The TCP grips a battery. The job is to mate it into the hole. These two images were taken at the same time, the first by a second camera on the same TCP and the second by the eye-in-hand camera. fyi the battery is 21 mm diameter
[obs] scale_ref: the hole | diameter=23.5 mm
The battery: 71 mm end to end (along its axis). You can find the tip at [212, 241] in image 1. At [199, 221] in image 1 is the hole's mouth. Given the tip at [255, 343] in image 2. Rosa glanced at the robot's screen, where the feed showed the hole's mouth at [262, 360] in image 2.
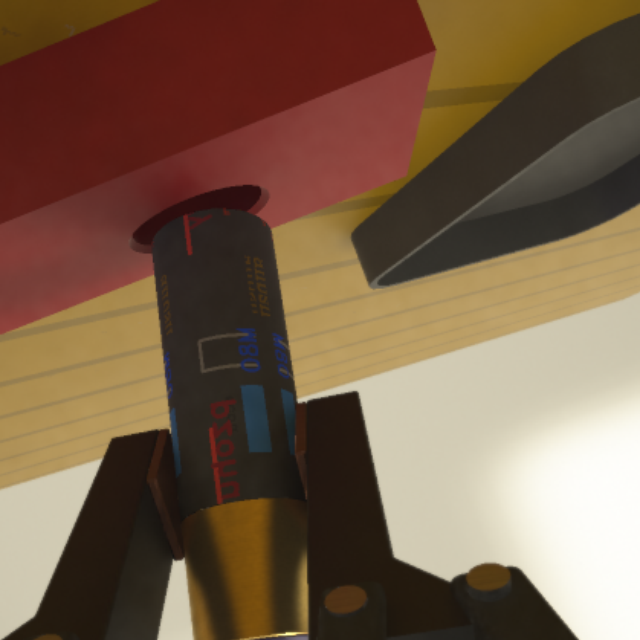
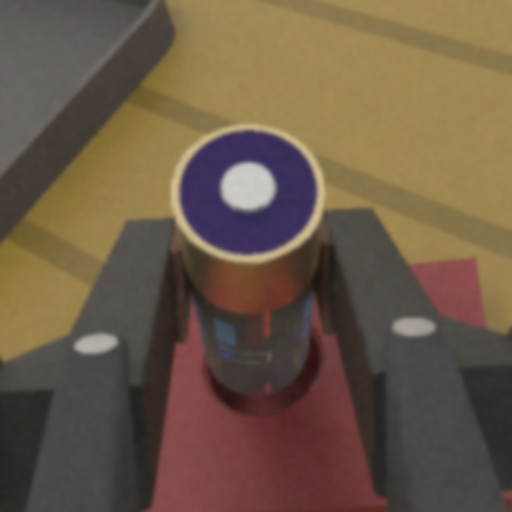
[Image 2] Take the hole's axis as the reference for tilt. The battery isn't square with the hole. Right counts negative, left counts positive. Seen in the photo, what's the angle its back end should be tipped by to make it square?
5.2°
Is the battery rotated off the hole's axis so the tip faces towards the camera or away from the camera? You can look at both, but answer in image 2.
away
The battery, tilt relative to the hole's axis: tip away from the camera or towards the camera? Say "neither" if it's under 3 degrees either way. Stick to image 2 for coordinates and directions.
away
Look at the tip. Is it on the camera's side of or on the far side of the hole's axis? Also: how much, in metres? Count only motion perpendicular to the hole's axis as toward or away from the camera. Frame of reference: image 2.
far side, 0.0019 m
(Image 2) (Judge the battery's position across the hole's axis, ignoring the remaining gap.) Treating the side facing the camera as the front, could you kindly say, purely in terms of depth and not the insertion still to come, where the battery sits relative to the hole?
Behind it
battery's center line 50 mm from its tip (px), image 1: [247, 519]
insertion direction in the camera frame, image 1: [-0.35, -0.94, 0.04]
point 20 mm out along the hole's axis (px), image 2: [241, 304]
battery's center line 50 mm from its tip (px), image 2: [251, 247]
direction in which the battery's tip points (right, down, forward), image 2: [0.01, 0.45, 0.89]
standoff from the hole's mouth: 0.0036 m
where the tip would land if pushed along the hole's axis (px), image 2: [259, 353]
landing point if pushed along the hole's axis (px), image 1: [205, 222]
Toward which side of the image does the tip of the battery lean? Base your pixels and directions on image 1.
Right
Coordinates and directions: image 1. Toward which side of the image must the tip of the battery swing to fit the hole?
Left
